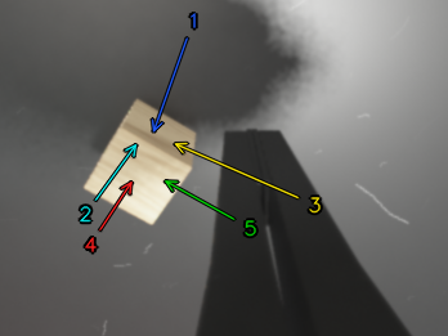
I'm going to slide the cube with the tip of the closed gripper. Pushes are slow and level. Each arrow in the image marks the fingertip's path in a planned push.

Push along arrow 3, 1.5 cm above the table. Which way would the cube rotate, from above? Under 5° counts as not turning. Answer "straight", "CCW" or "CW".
CCW
